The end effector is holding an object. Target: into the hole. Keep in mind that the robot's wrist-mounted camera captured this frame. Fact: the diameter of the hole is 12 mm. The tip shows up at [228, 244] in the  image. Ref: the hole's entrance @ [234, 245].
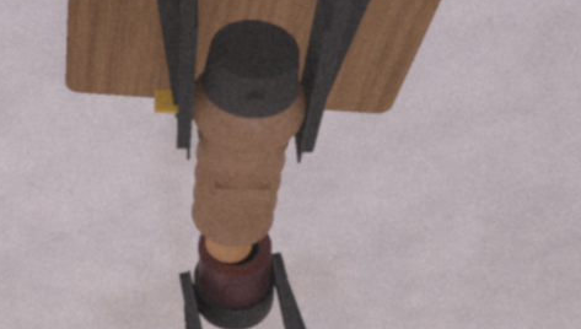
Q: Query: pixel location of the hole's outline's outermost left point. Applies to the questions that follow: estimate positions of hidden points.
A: [211, 244]
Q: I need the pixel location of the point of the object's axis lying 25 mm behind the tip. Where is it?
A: [236, 181]
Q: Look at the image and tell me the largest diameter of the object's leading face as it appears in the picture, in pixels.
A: 44
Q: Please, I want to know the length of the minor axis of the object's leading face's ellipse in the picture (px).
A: 36
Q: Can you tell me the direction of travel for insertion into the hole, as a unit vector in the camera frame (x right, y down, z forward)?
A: [0.04, 0.67, 0.74]
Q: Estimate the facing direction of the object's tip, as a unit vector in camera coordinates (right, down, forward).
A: [-0.03, 0.66, 0.75]
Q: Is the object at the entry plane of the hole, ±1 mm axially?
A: yes
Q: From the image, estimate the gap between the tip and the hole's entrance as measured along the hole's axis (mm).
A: 0
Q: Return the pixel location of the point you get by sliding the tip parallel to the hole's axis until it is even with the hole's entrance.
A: [228, 245]
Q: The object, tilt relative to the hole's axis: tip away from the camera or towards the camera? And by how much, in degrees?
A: 0 degrees
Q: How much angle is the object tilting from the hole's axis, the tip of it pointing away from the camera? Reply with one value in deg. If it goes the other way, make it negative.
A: 0
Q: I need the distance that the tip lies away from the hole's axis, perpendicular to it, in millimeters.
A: 2
